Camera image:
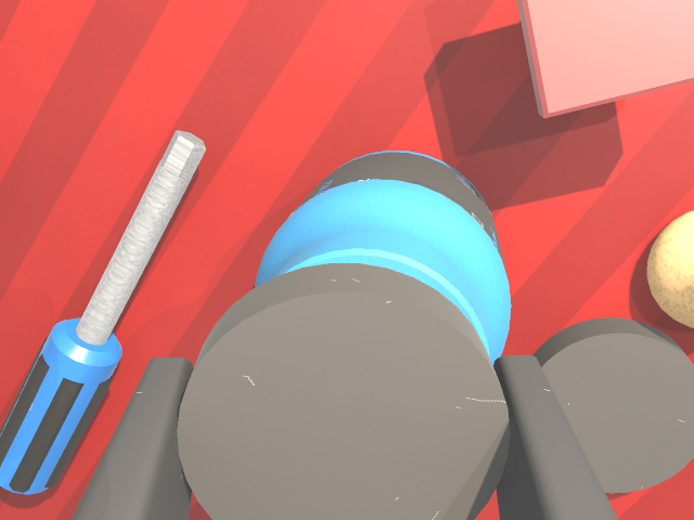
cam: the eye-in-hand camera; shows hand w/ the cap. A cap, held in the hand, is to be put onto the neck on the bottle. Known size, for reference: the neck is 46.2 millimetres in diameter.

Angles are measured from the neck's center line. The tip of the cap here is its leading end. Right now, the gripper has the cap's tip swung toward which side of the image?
Left
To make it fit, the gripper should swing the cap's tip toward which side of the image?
Right
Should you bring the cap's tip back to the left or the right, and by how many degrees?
The right, 9°
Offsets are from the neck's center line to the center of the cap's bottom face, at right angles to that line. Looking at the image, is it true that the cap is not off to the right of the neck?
Yes
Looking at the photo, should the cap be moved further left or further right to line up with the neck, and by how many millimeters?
Further right, 1.8 mm
